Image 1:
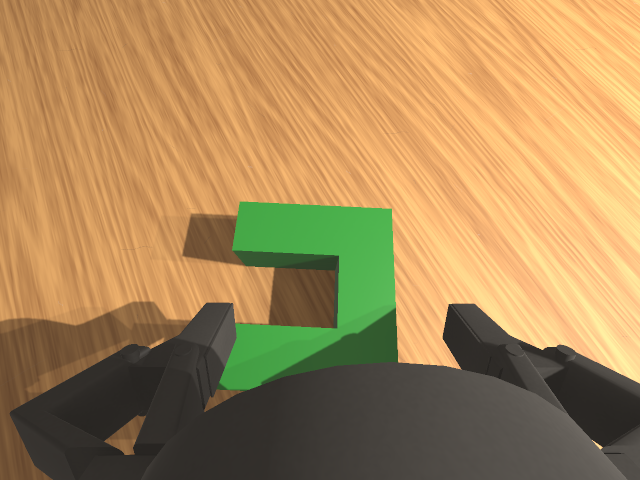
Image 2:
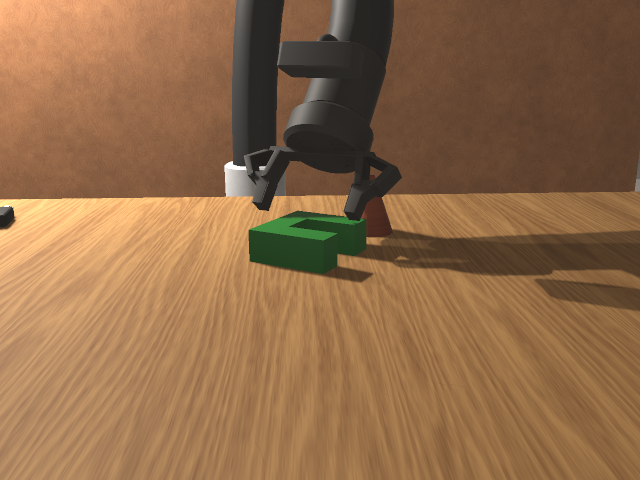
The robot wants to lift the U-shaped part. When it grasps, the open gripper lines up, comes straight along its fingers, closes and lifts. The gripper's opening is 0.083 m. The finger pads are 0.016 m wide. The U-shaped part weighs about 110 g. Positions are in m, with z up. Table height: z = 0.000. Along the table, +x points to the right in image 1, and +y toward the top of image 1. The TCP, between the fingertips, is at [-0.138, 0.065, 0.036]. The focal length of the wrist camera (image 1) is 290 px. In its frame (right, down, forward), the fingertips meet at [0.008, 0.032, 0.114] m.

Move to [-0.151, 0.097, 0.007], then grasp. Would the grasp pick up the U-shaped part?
Yes
